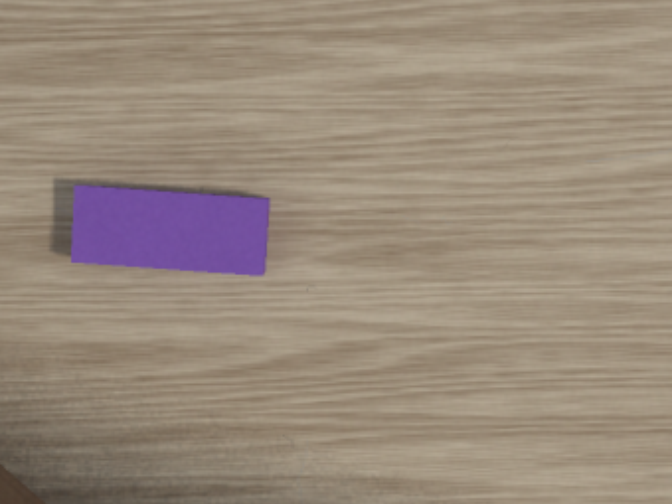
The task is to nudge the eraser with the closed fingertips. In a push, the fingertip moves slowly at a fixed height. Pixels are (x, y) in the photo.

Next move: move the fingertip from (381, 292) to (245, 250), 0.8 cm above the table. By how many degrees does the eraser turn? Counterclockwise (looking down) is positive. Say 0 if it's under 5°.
0
